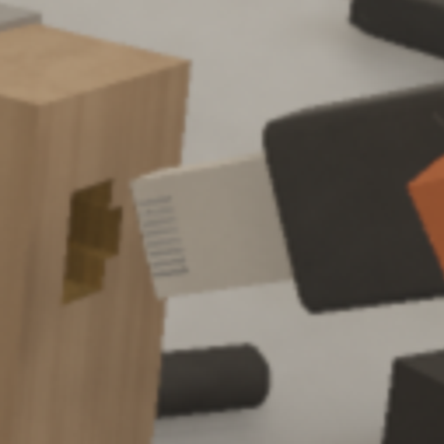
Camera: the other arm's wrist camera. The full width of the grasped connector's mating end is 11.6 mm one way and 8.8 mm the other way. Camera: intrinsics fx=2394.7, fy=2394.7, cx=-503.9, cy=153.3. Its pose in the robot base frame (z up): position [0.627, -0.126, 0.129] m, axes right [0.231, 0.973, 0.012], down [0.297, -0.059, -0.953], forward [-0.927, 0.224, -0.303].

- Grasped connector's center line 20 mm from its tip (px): [355, 202]
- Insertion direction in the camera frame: [-0.66, -0.24, 0.71]
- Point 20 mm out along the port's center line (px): [265, 297]
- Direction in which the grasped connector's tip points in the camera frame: [-0.72, 0.17, 0.67]
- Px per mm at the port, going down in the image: 10.0
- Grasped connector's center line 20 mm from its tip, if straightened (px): [345, 291]
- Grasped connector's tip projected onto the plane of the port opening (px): [88, 213]
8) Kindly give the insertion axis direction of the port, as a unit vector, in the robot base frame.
[-0.88, -0.47, 0.00]
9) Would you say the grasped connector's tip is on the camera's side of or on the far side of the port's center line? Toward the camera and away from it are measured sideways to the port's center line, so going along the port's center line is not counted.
Camera's side
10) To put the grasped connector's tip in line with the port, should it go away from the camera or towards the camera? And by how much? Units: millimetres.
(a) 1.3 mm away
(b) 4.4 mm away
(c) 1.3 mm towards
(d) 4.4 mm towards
a
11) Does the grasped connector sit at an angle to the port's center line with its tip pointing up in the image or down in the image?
Down
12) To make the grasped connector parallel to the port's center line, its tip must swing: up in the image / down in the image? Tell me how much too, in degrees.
Up, 24°
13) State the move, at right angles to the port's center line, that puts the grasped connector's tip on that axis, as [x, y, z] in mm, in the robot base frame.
[-0.1, 0.1, -3.1]
